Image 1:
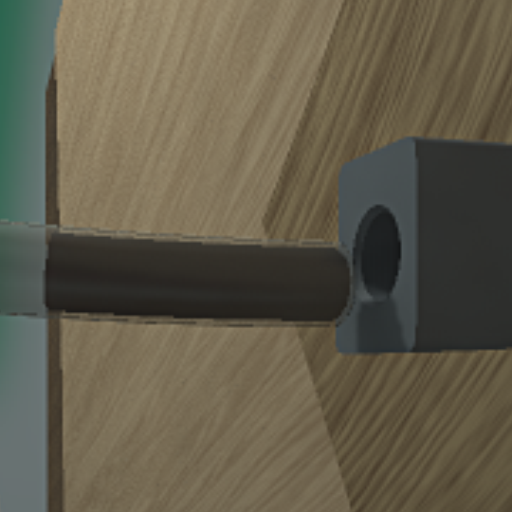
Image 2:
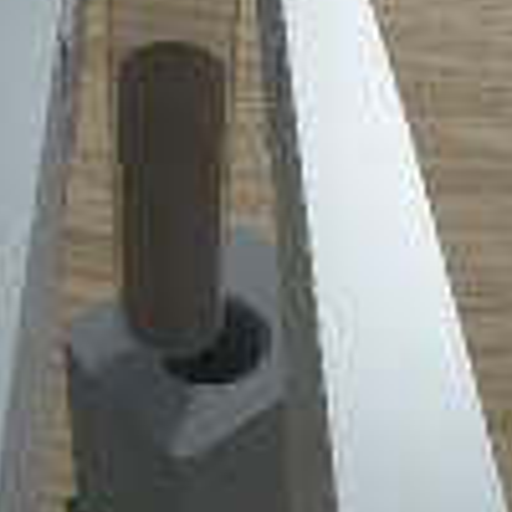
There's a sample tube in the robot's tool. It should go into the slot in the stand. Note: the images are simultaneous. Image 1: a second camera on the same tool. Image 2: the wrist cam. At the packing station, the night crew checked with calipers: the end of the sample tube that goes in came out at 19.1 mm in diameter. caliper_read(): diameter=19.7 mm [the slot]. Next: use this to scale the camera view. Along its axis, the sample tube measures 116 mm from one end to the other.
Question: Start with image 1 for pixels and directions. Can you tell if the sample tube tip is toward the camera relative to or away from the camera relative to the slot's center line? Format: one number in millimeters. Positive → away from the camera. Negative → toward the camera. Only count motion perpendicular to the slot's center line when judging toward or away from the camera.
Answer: 3.7
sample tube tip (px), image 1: [338, 284]
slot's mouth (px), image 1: [375, 256]
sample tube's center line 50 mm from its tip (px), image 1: [118, 276]
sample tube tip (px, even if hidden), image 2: [169, 320]
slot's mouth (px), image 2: [209, 339]
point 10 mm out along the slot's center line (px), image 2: [211, 309]
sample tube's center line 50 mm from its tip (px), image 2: [171, 140]
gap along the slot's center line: 6.8 mm
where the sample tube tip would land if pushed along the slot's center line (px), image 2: [169, 341]
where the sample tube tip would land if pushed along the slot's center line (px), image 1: [365, 285]
